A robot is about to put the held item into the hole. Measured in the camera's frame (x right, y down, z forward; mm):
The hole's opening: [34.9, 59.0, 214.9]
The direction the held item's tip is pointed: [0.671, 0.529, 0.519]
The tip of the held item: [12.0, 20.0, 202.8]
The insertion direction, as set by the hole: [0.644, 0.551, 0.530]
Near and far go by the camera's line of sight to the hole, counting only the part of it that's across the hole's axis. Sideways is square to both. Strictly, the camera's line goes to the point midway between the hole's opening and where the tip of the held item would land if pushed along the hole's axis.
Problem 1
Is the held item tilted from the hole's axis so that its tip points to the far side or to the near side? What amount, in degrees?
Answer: near side, 1 deg
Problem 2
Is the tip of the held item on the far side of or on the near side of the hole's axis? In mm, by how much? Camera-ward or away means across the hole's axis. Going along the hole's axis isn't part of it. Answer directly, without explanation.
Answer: far side, 10.9 mm
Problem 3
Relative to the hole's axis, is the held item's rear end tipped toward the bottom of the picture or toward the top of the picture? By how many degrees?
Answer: down, 2 deg
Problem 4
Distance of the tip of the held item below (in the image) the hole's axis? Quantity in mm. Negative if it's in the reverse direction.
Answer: -15.8
